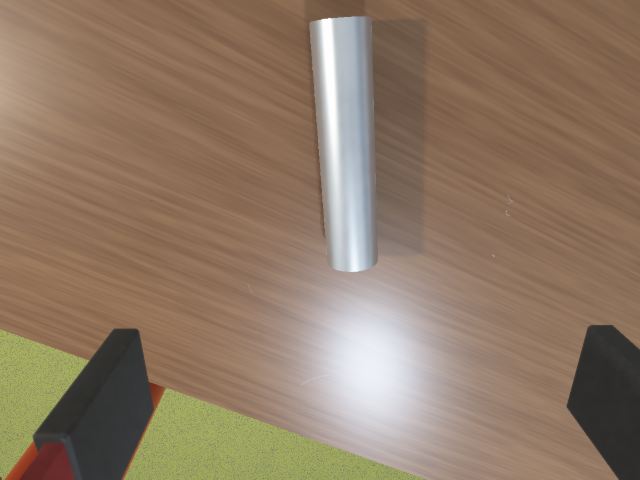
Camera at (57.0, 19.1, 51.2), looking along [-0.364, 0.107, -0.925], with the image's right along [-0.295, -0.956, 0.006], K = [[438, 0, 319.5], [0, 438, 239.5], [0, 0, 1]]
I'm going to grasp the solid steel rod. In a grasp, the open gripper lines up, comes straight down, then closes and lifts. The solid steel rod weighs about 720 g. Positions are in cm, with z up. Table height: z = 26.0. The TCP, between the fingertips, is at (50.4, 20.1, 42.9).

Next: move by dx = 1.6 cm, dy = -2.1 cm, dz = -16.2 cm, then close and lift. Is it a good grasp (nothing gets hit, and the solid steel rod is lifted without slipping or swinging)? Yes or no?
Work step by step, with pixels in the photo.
Open fingertips: (273, 149) and (452, 148)
Their height above the table: 0.7 cm
Way in: clear.
The fingers overlap it by 2.3 cm from their tips.
Width at the pads: 3.0 cm
Once gripped, the pads press on it head-on.
Weight: about 720 g
Center of mass: (347, 152), 0.1 cm horizontally from the middle of where it's gripped
The pads can hold that.
Answer: Yes

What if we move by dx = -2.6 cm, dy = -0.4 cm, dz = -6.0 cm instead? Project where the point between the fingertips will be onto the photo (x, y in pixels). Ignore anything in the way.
(374, 316)

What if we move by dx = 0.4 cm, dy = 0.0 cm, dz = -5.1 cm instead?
(344, 261)

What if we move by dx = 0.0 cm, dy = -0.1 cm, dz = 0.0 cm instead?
(367, 367)
